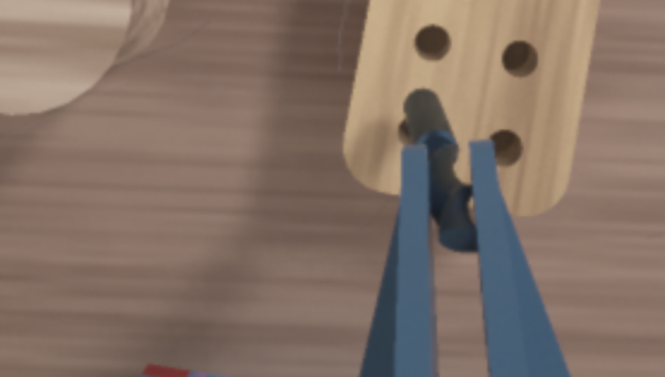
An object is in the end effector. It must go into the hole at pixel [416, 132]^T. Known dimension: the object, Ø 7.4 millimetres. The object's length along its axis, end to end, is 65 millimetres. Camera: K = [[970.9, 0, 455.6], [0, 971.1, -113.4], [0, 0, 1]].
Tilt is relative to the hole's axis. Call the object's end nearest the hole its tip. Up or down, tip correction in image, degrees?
Down 7.1°

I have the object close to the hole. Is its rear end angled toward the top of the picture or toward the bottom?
Bottom

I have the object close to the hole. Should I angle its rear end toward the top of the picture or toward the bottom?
Top

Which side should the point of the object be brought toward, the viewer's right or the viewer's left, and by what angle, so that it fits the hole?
The viewer's right, 4.4°

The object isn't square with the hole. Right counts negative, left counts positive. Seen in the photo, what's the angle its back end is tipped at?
-4.4°

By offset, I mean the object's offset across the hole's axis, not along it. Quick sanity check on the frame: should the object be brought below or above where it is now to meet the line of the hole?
Below

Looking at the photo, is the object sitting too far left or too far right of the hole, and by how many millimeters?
Too far right, 1.0 mm
